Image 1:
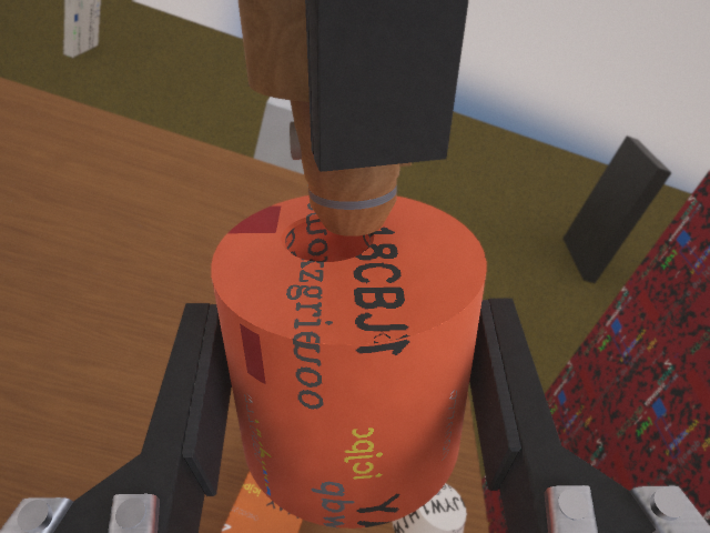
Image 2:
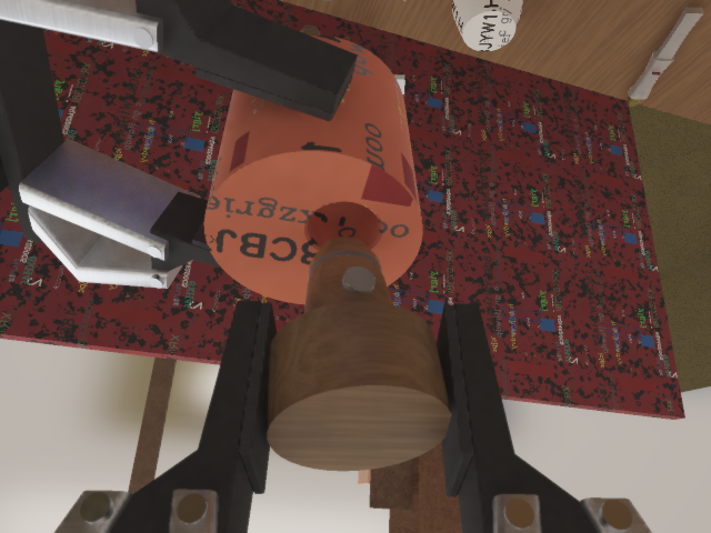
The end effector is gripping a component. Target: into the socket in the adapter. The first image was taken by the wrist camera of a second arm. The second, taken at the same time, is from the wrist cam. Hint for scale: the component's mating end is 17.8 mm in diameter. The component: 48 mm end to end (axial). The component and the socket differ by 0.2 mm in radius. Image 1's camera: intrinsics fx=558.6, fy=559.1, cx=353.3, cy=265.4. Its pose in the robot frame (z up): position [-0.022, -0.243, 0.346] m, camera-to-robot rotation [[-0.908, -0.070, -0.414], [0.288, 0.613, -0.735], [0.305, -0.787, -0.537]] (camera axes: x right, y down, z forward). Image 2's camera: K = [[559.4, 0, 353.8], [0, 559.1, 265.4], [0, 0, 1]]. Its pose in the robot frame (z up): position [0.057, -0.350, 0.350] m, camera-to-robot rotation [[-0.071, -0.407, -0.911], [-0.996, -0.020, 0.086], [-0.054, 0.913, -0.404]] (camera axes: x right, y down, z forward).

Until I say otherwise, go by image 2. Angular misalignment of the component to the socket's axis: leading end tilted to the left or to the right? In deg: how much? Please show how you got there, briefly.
Leading end at (343,254)
30 mm back along its center line: (352,354)
If it were straight, that would be at (344,356)
The difference has a component of 8.5 px to the right
At about 4.62 px/mm, that's 8.5 / 4.62 = 1.8 mm
Its back end leans asin(1.8 / 30) = 3° that way, so its leading end points to the left
=> left, 3°

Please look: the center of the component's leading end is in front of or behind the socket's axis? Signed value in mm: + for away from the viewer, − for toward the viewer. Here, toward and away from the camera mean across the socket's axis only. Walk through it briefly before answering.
Image 2: leading end at (343,254), socket at (343,230)
Image 1: leading end at (353,222), socket at (327,236)
Let g be the gap along the axis, d the offset away from image 2's camera, and s the offset to the right in image 2
s ≈ -0.2 mm
In image 2 it looks 5.9 mm out along the axis: 0.7 g + 0.71 d = 5.9
In image 1 it looks 5.6 mm across the axis (right is positive): 0.98 d - 0.18 s = 5.6
Solving: g = 2.7 mm, d = 5.7 mm
=> 5.7

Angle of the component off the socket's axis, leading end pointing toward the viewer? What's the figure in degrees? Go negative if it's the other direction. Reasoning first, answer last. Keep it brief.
If it were straight, the component would be seen about 47° from end-on
It's seen about 47° from end-on
Its back end leans 47 - 47 = 0°
=> 0
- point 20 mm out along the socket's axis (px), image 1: (324,146)
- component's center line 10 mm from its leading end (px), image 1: (352,177)
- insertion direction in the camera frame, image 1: [0.01, 0.83, 0.56]
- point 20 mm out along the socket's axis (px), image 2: (344,293)
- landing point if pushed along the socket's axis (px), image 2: (343,246)
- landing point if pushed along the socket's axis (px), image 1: (353,233)

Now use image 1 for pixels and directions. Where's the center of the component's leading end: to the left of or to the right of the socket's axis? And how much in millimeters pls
right, 5.5 mm

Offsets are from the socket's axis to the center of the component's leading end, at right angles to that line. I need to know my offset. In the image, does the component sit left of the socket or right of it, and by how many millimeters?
Right of it, 5.5 mm

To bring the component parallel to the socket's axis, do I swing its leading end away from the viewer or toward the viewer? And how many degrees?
away, 3°

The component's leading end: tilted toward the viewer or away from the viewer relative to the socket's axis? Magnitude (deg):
toward, 3°
